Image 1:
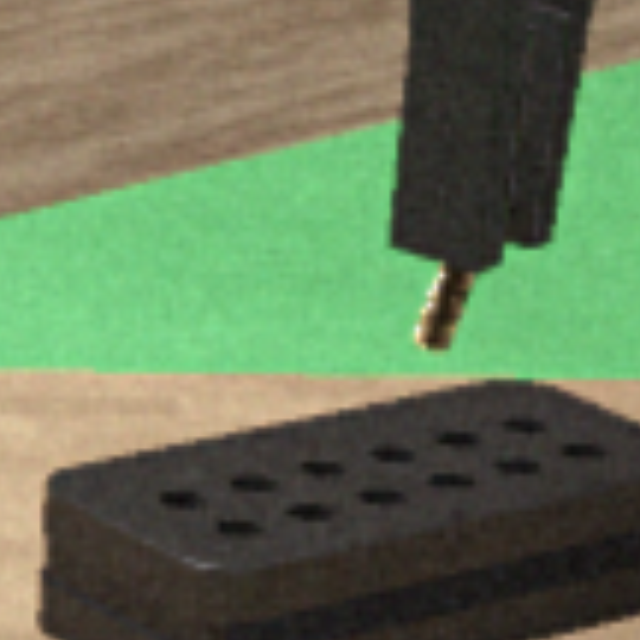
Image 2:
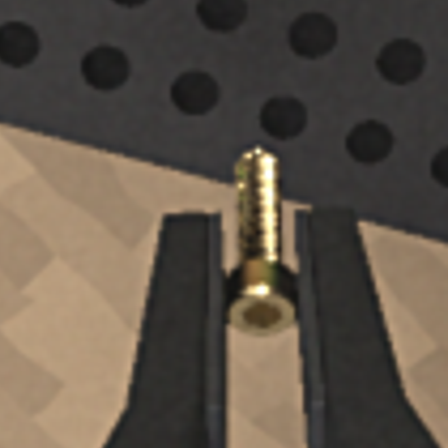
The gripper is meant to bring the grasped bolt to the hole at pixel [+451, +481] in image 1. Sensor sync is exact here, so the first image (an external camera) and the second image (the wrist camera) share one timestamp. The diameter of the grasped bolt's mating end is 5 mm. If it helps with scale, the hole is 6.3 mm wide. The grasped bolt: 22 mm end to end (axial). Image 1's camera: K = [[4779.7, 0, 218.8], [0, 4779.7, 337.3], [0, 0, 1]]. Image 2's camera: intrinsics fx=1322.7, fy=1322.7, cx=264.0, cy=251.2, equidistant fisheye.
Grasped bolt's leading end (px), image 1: (431, 343)
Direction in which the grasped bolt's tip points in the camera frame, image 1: [-0.30, 0.84, 0.45]
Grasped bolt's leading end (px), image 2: (257, 166)
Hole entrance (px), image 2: (283, 117)
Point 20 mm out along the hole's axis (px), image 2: (289, 189)
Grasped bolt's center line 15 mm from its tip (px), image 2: (260, 263)
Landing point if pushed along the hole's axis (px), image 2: (255, 99)
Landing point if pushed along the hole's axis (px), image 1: (419, 484)
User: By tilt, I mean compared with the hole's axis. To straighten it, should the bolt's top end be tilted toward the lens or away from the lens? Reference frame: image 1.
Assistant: Away from the lens, 9 degrees.
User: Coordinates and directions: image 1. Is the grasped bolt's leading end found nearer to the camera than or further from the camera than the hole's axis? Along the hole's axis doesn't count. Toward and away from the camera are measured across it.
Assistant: Nearer
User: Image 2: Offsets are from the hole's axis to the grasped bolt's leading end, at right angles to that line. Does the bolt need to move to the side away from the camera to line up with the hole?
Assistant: Yes
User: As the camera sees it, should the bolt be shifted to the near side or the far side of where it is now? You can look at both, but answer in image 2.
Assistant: the far side
